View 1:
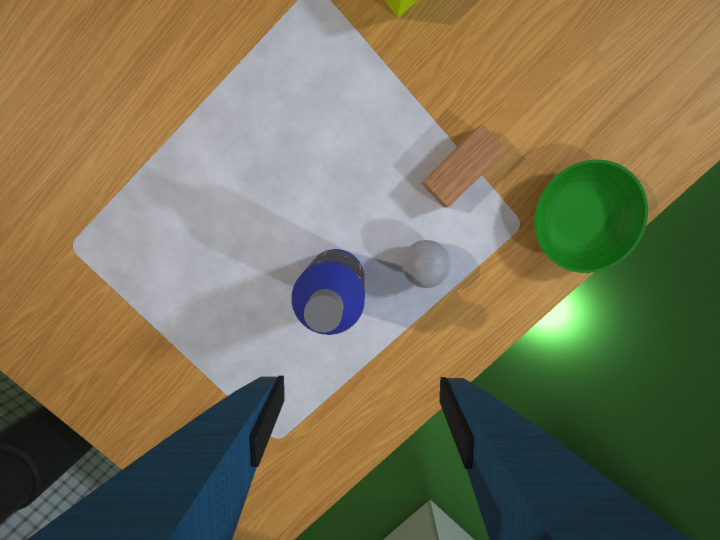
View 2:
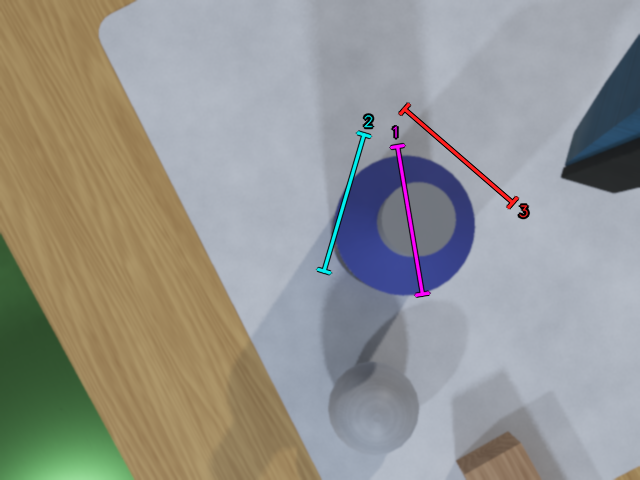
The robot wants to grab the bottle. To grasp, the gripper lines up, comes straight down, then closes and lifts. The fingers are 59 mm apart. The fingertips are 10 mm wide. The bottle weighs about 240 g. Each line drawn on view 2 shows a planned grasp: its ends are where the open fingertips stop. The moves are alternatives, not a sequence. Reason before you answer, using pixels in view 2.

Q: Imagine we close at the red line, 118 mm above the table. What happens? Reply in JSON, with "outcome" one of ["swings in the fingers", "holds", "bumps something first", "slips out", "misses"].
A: Open fingertips: [404, 109] and [512, 202]
Way in: clear.
Between the pads: nothing. They close 14 mm to the side of it.
Answer: {"outcome": "misses"}

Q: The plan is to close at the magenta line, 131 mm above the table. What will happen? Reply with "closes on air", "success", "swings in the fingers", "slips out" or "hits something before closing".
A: Open fingertips: [397, 146] and [422, 294]
Way in: clear.
The fingers overlap it by 11 mm from their tips.
Width at the pads: 27 mm
Once gripped, the pads press on it head-on.
Weight: about 240 g
Center of mass: [394, 229], 2 mm horizontally from the middle of where it's gripped
The pads can hold that.
Answer: success
